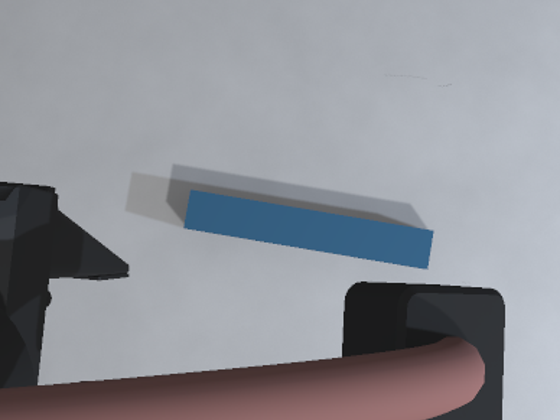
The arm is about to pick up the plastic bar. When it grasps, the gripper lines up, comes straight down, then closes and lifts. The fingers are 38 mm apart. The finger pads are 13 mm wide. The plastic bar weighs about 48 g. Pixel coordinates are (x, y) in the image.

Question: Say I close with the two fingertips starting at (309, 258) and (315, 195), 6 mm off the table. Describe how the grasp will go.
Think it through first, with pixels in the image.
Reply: Way in: clear.
The fingers overlap it by 9 mm from their tips.
Width at the pads: 23 mm
Once gripped, the pads press on it head-on.
Weight: about 48 g
Center of mass: (308, 229), 2 mm horizontally from the middle of where it's gripped
The pads can hold that.
Answer: It's held firmly, and lifts cleanly.
